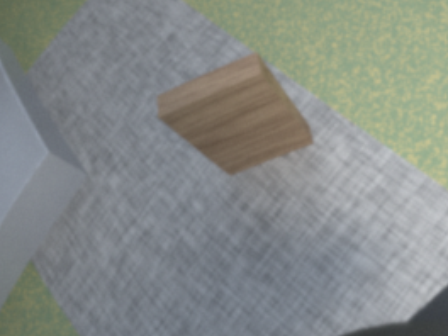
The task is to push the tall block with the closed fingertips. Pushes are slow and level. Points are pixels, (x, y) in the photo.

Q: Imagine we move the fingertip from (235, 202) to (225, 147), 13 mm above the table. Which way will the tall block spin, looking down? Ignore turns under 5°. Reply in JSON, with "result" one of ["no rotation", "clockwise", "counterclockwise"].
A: {"result": "clockwise"}

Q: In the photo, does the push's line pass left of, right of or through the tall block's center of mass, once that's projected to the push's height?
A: Left of it

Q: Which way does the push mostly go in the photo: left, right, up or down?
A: up
